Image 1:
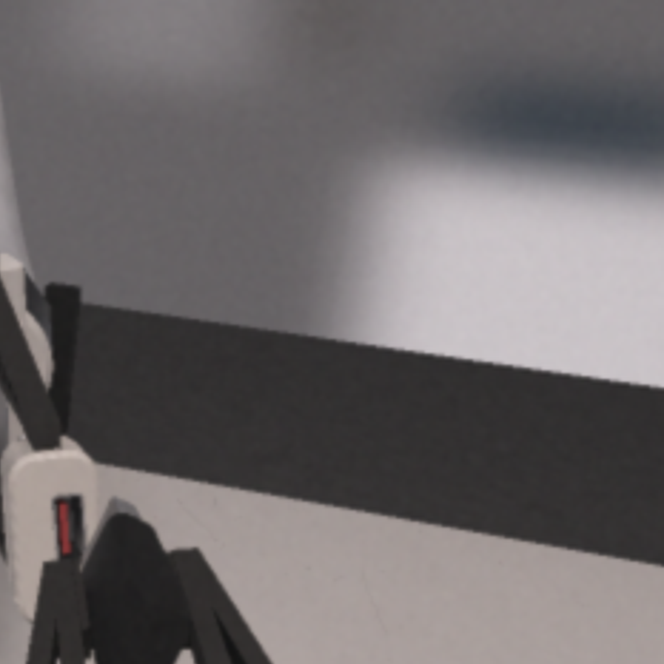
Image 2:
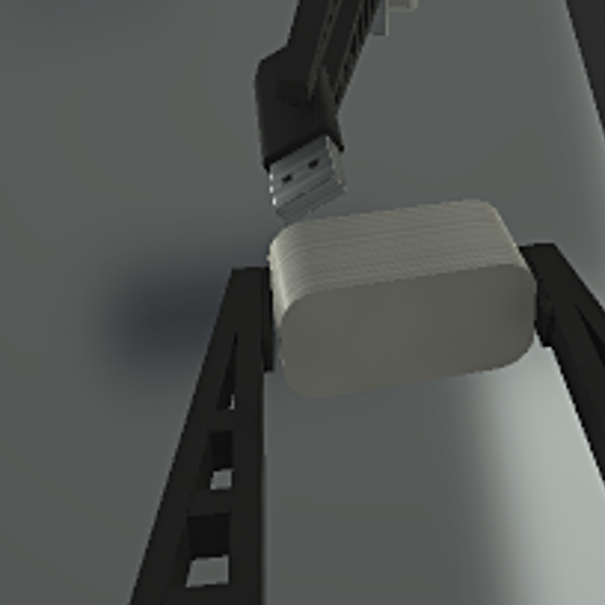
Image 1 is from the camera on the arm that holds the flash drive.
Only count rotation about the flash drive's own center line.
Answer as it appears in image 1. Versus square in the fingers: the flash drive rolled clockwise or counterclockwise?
Clockwise
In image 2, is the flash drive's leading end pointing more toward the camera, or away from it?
Toward
